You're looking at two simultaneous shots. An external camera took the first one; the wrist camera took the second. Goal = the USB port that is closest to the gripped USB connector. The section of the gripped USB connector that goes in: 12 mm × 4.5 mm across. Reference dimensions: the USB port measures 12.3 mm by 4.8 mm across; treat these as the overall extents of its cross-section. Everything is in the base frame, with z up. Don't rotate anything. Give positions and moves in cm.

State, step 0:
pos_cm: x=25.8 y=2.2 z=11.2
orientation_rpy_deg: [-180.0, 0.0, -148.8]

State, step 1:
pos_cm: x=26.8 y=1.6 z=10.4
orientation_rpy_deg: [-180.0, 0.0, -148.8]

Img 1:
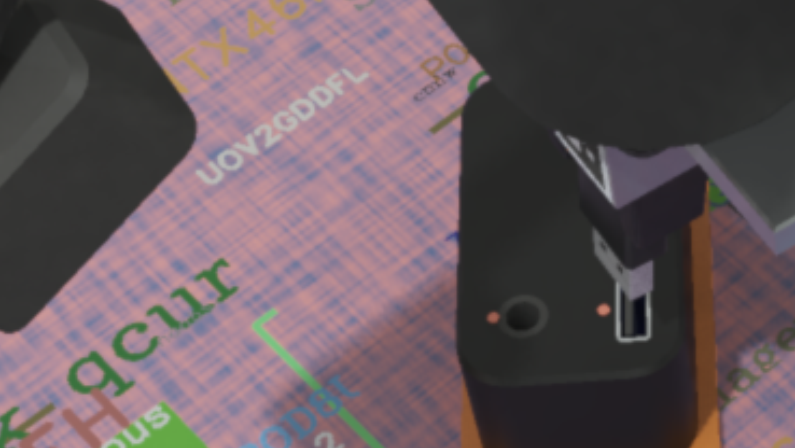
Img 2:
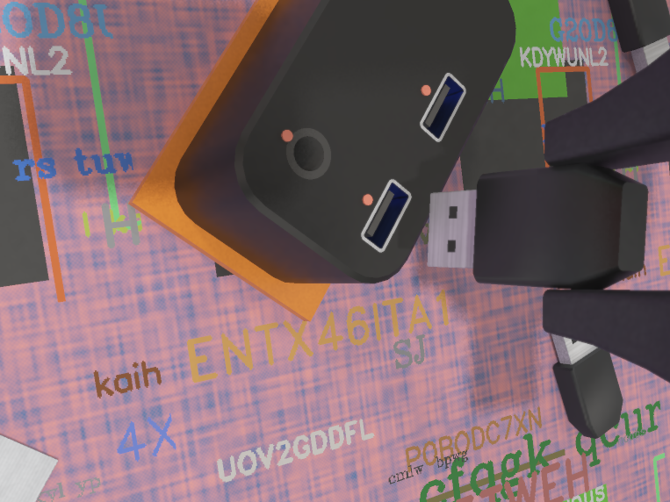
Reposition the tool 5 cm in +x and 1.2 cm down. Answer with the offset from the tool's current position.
x=5.0 y=0.0 z=-1.2
